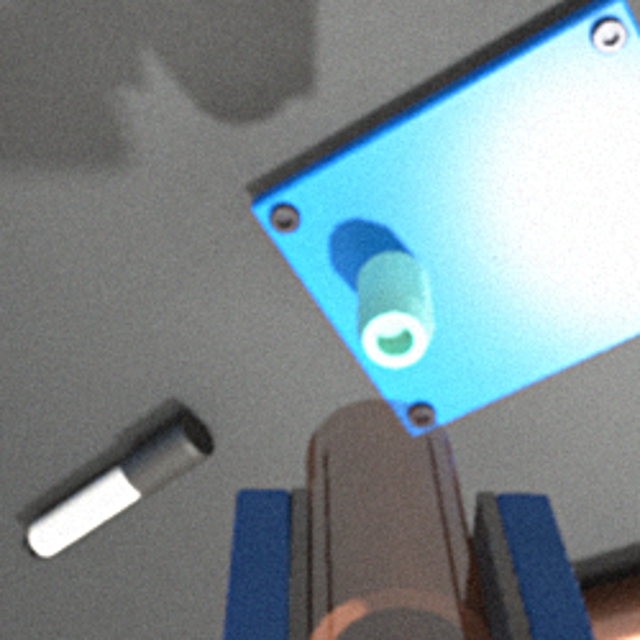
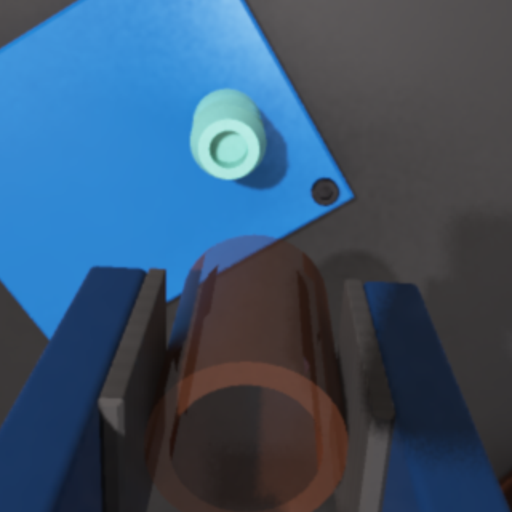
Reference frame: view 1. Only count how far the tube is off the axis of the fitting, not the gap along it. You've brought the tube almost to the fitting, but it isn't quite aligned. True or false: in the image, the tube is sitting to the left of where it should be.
True
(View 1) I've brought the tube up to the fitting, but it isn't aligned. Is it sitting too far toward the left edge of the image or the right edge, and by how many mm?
The left edge, 3 mm
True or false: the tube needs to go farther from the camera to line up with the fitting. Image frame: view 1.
True
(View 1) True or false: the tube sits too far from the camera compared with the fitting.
False
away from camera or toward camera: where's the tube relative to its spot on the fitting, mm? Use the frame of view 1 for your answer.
toward camera, 10 mm
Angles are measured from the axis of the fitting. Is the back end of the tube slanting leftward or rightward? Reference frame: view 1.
It slants rightward.
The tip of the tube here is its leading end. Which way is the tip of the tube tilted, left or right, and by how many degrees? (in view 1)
Left, 4 degrees
